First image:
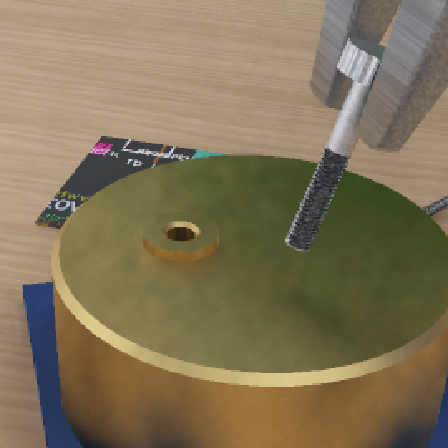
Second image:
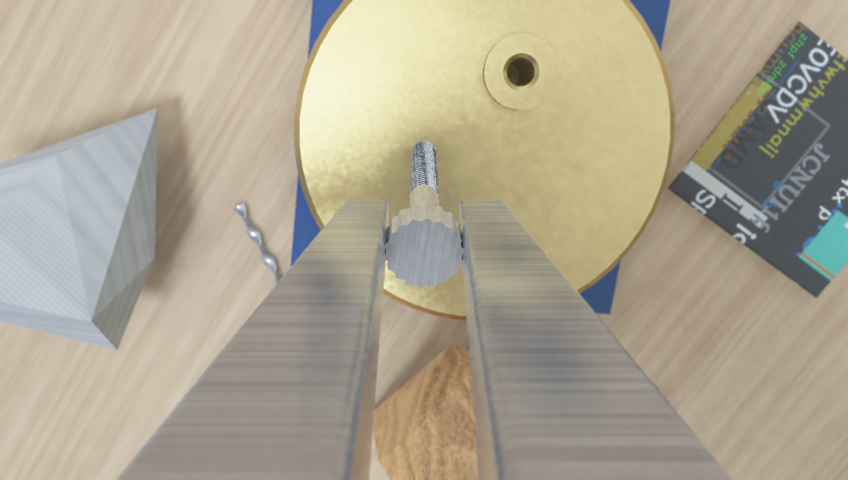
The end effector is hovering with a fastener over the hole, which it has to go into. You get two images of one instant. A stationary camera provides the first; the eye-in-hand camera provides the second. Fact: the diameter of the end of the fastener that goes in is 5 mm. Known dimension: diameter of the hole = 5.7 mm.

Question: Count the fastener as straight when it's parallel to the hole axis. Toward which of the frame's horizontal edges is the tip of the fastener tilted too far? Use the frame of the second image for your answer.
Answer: Toward the top edge
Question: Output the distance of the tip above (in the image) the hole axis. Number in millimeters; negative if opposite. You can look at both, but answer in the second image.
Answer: -15.6
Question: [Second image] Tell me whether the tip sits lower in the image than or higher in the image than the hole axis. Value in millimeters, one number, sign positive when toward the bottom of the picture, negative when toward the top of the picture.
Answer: +15.6
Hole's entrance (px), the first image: (180, 230)
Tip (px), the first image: (297, 244)
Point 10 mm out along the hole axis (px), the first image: (181, 186)
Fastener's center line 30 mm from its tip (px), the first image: (363, 94)
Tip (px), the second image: (424, 152)
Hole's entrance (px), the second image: (521, 72)
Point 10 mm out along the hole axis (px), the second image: (529, 69)
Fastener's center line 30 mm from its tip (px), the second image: (424, 228)
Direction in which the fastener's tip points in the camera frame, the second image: [0.00, -0.52, 0.85]
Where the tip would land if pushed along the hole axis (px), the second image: (424, 150)
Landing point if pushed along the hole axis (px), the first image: (294, 270)
